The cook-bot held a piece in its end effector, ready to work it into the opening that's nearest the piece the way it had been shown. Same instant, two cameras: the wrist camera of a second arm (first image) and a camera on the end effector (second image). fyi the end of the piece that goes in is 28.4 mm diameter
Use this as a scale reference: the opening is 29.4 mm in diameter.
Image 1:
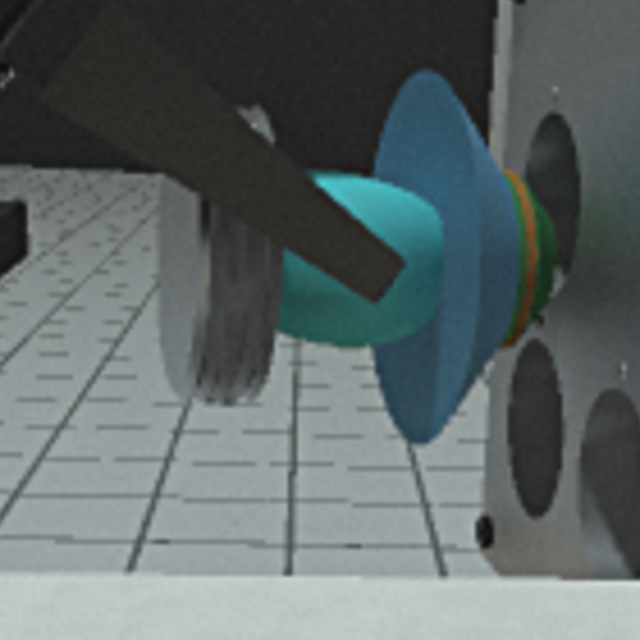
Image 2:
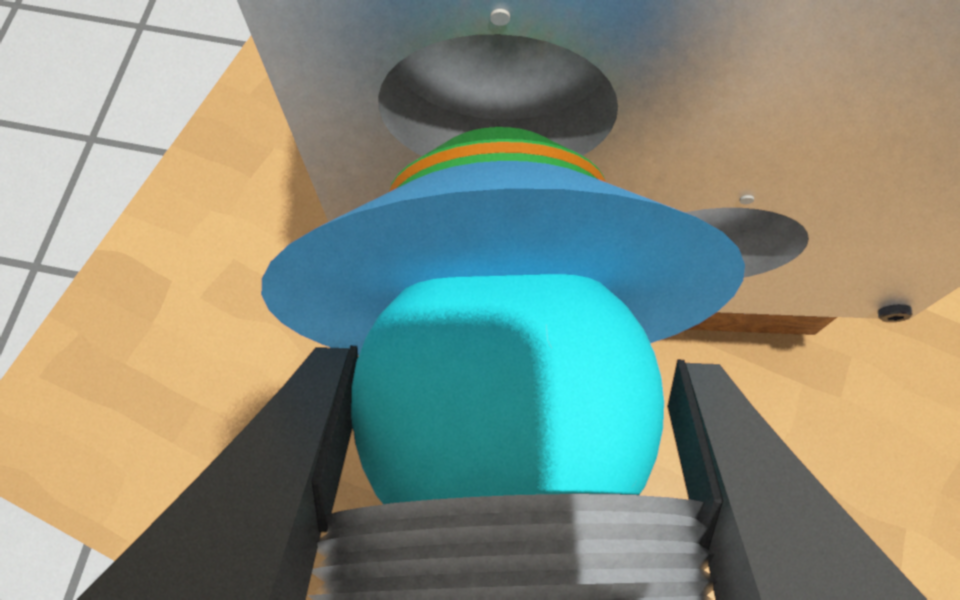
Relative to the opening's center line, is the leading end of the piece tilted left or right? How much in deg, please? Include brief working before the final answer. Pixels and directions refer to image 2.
Leading end at (495, 162)
50 mm back along its center line: (512, 555)
If it were straight, that would be at (478, 555)
The difference has a component of 34.2 px right
At about 9.02 px/mm, that's 34.2 / 9.02 = 3.8 mm
Its tail end leans asin(3.8 / 50) = 4° that way, so its leading end points left
Answer: Left, 4 degrees
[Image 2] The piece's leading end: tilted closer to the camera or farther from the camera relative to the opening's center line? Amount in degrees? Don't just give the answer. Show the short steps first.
If it were straight, the piece would be seen about 59° from end-on
It's seen about 59° from end-on
Its tail end leans 59 - 59 = 0°
Answer: 0 degrees
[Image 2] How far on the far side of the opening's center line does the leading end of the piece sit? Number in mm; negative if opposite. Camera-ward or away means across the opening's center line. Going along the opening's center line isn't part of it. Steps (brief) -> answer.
Image 2: leading end at (495, 162), opening at (497, 114)
Image 1: leading end at (536, 260), opening at (549, 204)
Let g be the gap along the axis, d the offset away from image 2's camera, and s the offset to the right in image 2
s ≈ 0.1 mm
In image 2 it looks 6.3 mm out along the axis: 0.83 g + 0.56 d = 6.3
In image 1 it looks 9.0 mm across the axis (down is positive): 0.99 d + 0.1 s = 9.0
Solving: g = 1.5 mm, d = 9.1 mm
Answer: +9.1
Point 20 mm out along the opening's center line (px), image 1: (427, 200)
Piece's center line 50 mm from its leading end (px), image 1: (224, 254)
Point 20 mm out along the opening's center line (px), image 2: (490, 262)
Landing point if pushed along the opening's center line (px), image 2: (496, 152)
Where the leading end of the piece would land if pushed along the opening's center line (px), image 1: (545, 260)
